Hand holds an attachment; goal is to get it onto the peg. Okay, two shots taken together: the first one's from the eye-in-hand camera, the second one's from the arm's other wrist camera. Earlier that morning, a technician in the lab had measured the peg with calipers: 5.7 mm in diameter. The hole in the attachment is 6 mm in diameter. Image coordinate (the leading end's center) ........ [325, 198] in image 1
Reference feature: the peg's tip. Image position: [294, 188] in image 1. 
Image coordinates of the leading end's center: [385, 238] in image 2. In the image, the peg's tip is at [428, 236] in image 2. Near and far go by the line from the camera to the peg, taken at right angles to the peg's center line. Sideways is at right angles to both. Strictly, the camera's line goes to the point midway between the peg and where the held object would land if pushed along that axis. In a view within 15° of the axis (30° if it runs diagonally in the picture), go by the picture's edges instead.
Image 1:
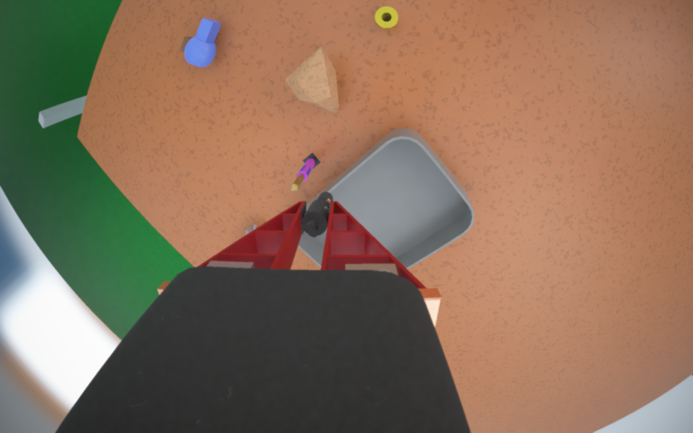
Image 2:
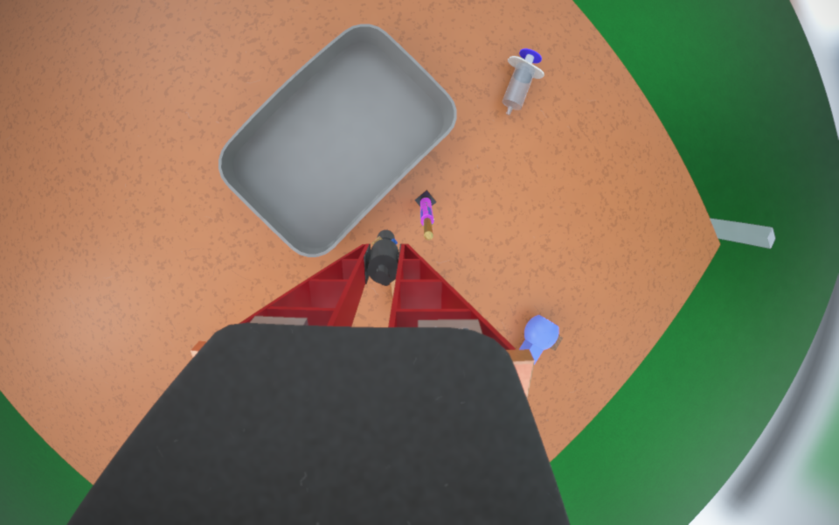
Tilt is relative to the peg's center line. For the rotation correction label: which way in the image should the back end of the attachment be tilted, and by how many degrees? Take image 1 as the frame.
Right, 4°

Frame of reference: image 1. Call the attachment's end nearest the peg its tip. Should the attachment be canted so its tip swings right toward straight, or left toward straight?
Left
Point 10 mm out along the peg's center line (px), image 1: [291, 191]
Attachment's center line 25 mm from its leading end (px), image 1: [320, 210]
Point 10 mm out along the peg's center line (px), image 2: [428, 241]
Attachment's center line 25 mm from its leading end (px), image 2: [384, 252]
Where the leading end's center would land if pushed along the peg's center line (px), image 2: [388, 230]
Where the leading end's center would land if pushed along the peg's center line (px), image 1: [327, 192]

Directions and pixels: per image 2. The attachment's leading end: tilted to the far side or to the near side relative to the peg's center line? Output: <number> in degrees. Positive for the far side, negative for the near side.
0

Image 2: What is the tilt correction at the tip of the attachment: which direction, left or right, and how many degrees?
Right, 4°
